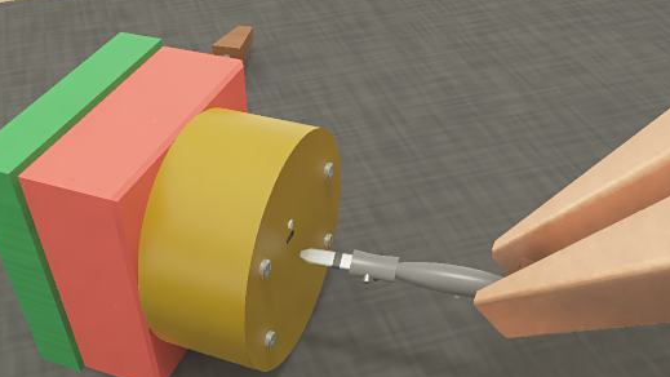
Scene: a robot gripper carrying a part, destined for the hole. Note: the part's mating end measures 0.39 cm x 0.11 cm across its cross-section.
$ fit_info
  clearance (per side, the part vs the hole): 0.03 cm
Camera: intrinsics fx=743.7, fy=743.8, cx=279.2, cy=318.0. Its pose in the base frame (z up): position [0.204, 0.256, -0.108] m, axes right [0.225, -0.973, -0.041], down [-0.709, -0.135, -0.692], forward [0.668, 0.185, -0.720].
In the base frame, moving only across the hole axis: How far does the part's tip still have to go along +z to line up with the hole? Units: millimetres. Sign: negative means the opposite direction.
4

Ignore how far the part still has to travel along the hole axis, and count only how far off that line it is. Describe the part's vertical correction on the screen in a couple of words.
Move it up

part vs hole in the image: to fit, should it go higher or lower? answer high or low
high

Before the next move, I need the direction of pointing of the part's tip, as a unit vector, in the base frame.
[0.07, 1.00, -0.01]

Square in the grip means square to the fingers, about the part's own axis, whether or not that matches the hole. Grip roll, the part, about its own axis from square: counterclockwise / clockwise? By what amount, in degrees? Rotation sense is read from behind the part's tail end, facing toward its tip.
Can't tell exactly from this view: somewhere between 20 degrees counterclockwise and 57 degrees counterclockwise. A closer look or another angle would help.

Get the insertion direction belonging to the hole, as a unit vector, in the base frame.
[0.18, 0.98, 0.00]

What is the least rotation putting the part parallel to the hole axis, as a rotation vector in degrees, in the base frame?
[0, 0, -6]

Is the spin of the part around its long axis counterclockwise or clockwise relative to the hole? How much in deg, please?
Can't tell exactly from this view: probably between 1 degree counterclockwise and 37 degrees counterclockwise. I'd look again from closer, or from another side.

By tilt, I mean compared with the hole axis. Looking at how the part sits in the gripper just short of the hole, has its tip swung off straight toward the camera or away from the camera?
Its tip has swung 4° toward the camera.

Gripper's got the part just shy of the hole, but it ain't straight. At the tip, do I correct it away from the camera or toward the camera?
Away

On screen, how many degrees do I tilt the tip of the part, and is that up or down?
5°, up

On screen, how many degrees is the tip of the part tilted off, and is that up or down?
5°, down

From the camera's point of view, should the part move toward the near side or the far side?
Toward the near side.

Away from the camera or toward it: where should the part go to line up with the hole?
Toward it

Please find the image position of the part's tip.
(300, 254)

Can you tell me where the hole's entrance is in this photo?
(290, 236)

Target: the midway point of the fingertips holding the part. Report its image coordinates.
(498, 289)

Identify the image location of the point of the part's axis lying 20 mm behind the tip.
(386, 268)

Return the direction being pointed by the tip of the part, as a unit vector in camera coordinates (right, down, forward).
[-0.95, -0.18, 0.24]

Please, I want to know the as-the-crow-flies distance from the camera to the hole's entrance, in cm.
17.1 cm

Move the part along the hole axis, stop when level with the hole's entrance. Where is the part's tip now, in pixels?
(290, 251)
